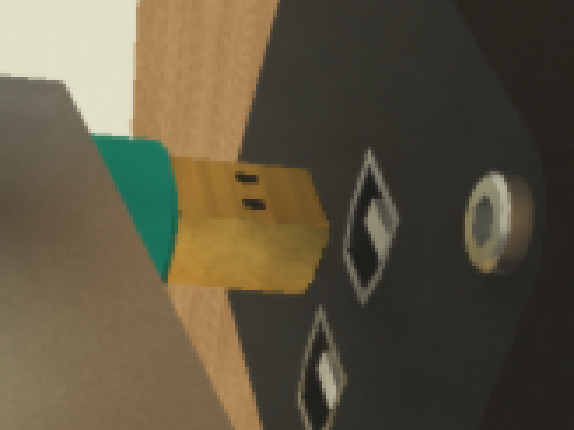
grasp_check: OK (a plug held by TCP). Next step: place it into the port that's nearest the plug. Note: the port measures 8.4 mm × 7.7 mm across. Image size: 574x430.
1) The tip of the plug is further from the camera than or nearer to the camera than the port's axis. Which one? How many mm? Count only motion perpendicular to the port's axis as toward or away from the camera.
0.4 mm further
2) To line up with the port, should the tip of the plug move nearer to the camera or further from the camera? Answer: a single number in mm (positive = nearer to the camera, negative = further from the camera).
0.4
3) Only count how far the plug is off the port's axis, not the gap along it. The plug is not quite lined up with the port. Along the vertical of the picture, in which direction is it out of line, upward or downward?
Downward
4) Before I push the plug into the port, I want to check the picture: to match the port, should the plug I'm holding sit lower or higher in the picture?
higher
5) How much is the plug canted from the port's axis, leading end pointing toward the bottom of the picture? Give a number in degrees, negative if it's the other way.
0
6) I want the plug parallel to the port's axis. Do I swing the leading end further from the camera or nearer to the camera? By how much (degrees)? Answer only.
0°
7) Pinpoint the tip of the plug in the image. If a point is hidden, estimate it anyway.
[310, 236]
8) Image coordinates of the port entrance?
[368, 232]
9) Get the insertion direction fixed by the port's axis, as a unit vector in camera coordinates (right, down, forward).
[0.99, 0.09, 0.15]
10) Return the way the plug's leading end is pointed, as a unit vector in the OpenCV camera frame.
[0.99, 0.09, 0.15]
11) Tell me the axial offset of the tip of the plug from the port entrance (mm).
4.5
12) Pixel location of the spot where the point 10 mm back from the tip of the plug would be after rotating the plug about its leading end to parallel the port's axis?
[186, 225]
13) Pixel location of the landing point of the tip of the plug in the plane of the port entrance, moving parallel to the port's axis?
[365, 241]
